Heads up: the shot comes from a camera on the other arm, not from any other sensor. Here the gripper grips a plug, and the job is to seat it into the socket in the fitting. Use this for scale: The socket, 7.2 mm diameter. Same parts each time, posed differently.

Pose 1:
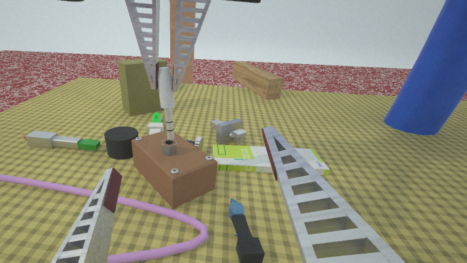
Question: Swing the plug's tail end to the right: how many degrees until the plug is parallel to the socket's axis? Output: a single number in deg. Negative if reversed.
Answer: 5

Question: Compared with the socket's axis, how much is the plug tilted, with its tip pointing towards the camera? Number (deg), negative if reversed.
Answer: 1

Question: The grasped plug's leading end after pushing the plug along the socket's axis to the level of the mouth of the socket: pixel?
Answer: [171, 142]

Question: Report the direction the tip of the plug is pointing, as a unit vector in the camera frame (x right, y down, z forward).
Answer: [0.06, 0.86, 0.50]

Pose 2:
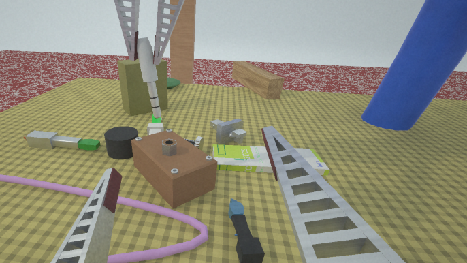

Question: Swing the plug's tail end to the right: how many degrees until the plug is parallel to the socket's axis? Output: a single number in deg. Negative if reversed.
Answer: 8

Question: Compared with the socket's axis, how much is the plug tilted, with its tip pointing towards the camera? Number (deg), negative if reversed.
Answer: 3

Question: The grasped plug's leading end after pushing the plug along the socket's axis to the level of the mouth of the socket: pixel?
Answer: [158, 142]

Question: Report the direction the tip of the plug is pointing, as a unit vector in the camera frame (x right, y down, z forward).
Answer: [0.13, 0.86, 0.49]

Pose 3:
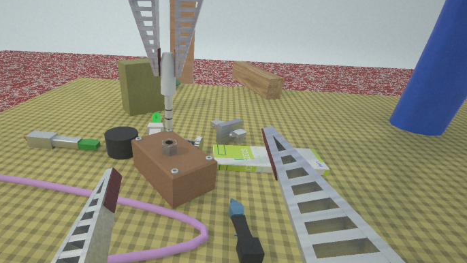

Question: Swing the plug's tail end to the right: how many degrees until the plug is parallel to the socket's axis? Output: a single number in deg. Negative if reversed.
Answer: 0

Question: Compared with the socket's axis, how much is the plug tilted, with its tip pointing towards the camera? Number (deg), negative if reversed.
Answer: 0

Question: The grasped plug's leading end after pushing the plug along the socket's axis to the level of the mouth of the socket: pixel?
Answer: [169, 142]

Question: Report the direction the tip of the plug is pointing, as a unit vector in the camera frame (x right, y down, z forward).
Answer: [-0.02, 0.86, 0.52]

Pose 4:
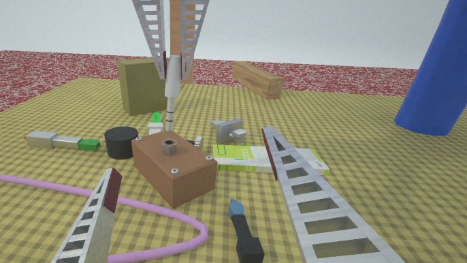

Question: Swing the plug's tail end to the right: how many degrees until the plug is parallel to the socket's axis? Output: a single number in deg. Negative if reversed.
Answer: -5

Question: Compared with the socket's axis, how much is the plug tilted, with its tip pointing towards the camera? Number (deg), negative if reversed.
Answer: -1

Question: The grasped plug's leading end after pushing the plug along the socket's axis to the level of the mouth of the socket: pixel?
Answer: [169, 142]

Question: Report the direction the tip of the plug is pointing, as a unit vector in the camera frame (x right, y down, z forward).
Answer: [-0.11, 0.85, 0.52]

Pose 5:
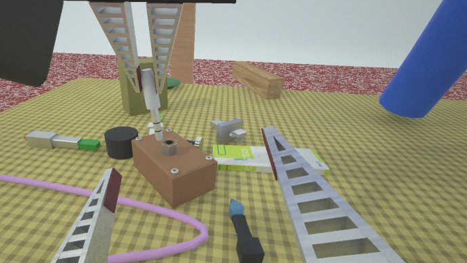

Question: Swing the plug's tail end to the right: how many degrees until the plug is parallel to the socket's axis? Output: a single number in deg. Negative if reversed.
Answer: 8

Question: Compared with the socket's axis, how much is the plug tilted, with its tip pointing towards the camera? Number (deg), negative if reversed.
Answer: 1

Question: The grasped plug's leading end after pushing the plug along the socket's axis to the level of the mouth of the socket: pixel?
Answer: [160, 142]

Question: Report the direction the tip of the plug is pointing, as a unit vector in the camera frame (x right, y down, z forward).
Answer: [0.12, 0.85, 0.51]
